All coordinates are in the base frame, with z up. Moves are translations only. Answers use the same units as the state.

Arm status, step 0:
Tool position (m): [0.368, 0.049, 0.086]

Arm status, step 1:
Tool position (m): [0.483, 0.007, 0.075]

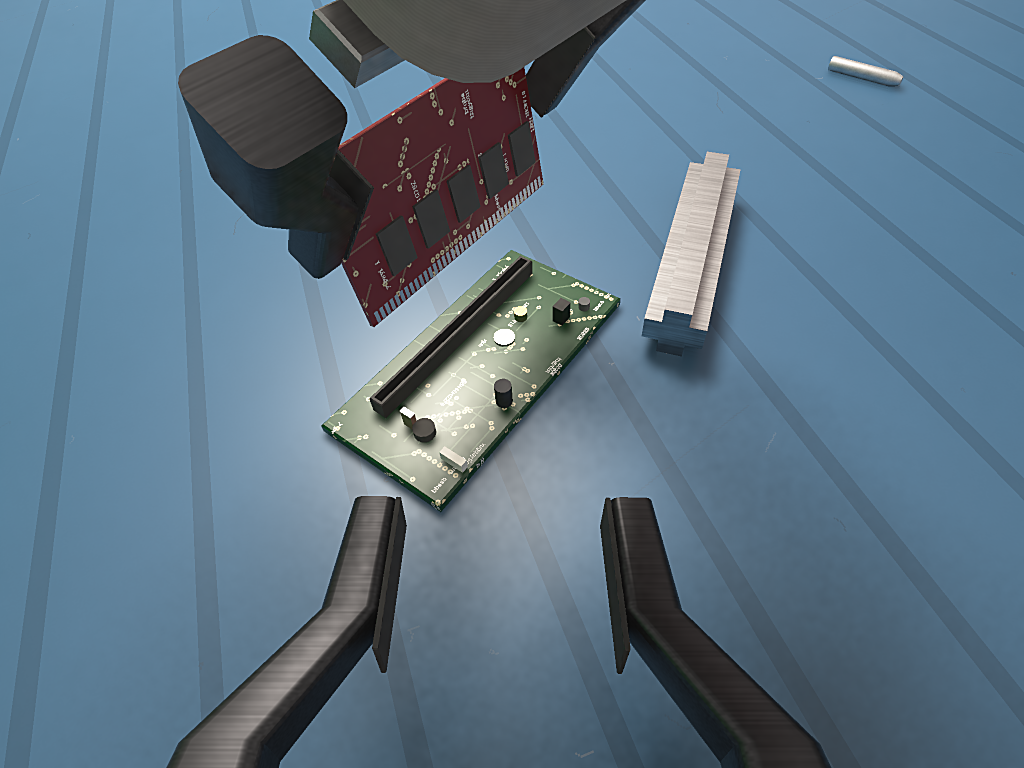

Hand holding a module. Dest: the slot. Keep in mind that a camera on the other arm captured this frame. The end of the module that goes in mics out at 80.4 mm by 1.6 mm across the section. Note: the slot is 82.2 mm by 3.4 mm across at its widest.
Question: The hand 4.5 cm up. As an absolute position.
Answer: [0.483, 0.007, 0.120]
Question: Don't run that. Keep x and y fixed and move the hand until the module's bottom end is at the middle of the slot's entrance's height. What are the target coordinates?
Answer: [0.483, 0.007, 0.039]
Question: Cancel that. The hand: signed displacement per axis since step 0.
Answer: [0.115, -0.042, -0.011]
